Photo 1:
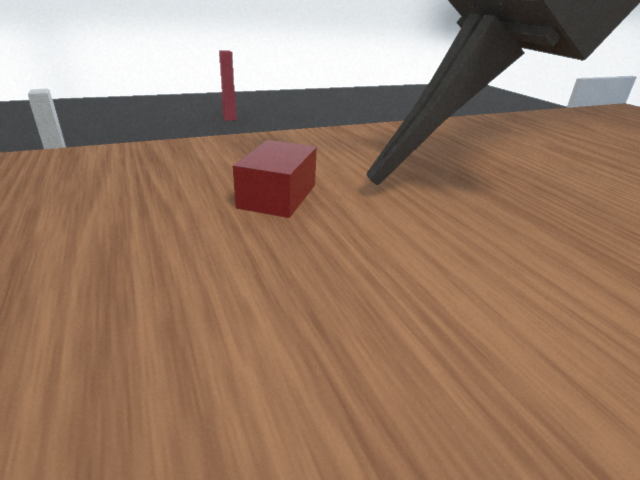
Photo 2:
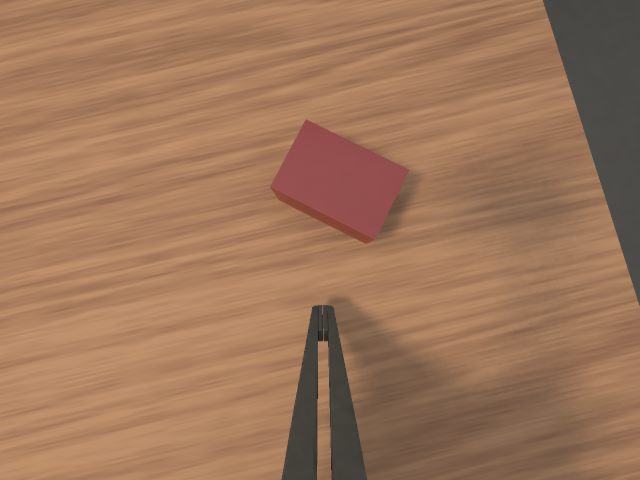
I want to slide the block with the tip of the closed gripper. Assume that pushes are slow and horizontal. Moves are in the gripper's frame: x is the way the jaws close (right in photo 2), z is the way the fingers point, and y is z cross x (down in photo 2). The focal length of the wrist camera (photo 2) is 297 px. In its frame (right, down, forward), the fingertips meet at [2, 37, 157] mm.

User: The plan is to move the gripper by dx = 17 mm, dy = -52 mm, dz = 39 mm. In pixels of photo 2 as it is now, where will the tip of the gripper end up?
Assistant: [353, 189]

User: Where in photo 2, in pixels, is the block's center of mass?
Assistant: [338, 186]

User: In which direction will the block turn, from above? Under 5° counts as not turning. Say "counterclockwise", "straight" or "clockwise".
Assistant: counterclockwise
